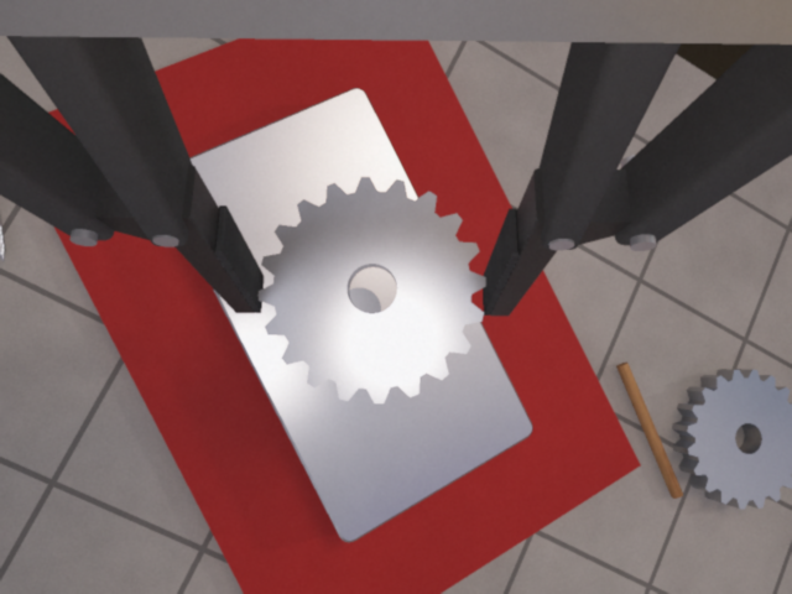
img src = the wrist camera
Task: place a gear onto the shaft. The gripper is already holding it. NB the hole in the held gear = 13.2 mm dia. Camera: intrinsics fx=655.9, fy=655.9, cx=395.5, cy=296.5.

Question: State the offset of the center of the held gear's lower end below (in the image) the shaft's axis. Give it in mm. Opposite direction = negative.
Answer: -3.8
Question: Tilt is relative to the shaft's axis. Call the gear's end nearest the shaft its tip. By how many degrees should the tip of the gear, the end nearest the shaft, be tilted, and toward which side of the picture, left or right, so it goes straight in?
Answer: 11.7° to the left
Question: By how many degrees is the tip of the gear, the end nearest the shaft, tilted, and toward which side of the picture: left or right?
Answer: 11.7° to the right
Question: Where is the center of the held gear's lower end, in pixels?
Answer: (373, 291)
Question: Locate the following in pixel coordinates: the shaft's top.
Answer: (360, 308)
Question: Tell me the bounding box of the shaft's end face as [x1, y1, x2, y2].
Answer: [338, 287, 381, 330]
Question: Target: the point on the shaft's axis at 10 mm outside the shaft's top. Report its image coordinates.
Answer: (365, 306)
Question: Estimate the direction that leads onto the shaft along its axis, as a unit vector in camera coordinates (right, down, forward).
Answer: [-0.21, 0.08, 0.97]
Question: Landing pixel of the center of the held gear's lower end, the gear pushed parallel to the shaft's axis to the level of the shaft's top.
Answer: (363, 296)
